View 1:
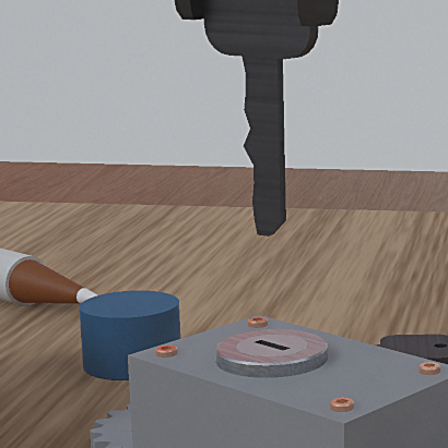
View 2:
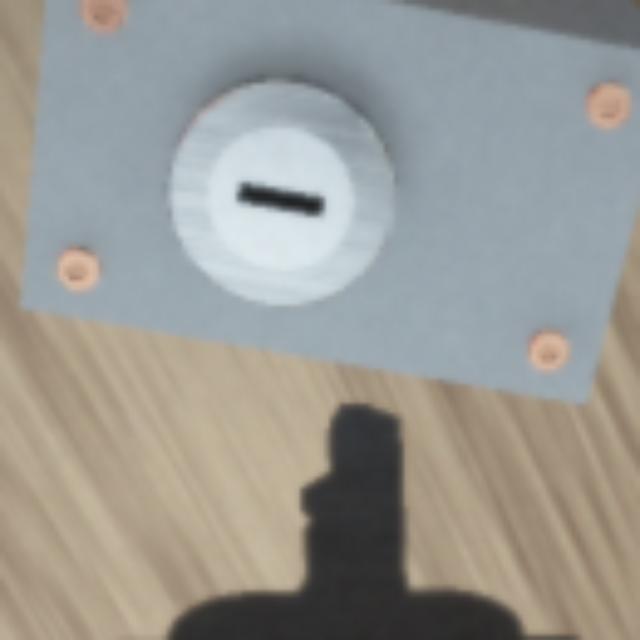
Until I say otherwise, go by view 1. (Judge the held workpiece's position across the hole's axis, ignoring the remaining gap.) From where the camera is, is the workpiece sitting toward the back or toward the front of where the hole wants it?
front
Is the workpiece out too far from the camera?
No
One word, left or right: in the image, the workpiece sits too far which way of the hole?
left
